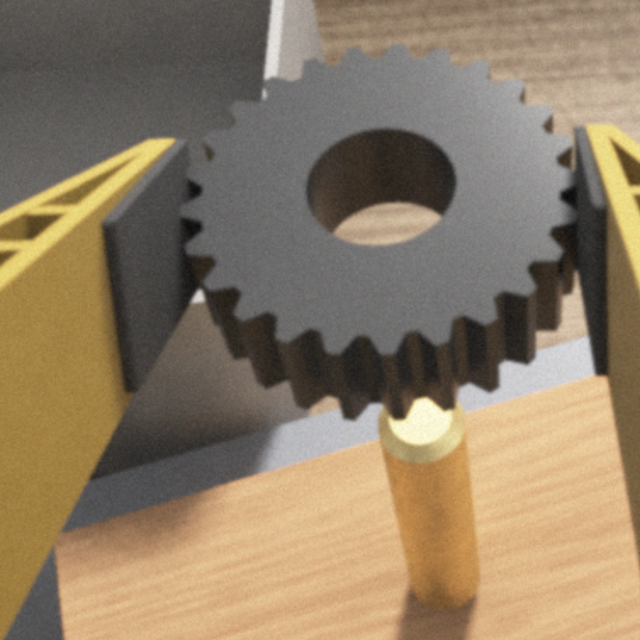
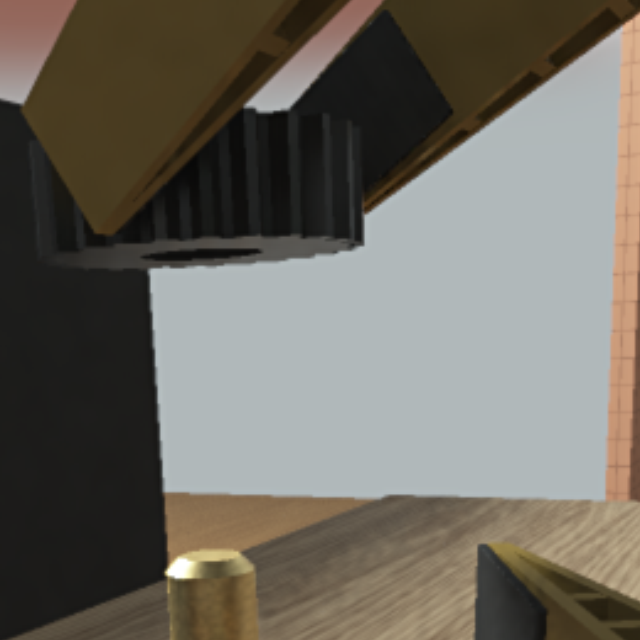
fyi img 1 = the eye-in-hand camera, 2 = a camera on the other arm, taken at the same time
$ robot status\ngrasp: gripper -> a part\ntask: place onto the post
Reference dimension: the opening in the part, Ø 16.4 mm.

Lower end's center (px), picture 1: [392, 258]
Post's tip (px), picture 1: [420, 416]
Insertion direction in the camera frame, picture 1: [0.02, 0.62, 0.79]
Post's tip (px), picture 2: [210, 555]
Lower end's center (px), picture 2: [201, 254]
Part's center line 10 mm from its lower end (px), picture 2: [197, 174]
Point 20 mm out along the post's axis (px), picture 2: [202, 414]
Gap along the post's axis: 41.0 mm
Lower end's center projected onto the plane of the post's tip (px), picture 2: [218, 556]
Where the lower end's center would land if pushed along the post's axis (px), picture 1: [419, 425]
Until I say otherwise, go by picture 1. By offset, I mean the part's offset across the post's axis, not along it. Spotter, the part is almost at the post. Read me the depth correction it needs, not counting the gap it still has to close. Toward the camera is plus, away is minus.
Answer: -1.5 mm
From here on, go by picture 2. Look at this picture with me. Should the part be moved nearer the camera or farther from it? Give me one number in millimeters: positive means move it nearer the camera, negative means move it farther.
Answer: -1.0 mm
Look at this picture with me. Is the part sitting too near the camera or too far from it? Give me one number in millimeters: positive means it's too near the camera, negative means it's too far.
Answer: +1.0 mm
